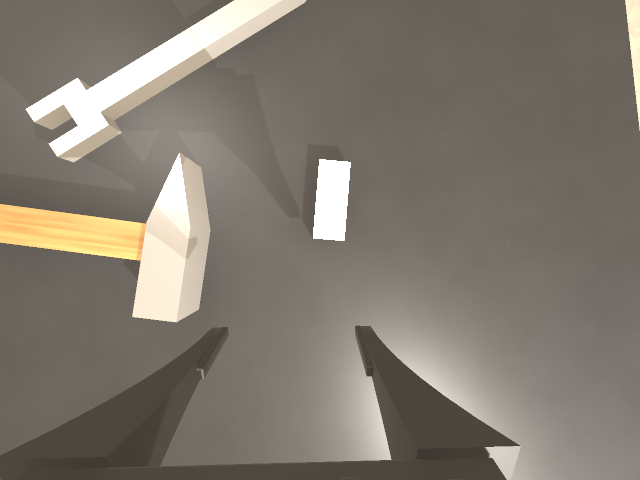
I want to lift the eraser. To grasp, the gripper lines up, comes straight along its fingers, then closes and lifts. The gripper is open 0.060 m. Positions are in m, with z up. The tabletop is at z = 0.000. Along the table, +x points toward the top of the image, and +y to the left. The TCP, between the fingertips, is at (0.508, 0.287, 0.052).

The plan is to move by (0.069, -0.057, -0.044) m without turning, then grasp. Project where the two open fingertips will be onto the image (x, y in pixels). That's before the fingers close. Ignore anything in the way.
(338, 203) and (424, 204)

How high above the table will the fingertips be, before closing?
0.007 m

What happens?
A finger hits the eraser on the way in.

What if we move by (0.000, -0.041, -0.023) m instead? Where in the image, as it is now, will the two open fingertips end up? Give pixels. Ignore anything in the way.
(314, 314) and (415, 313)
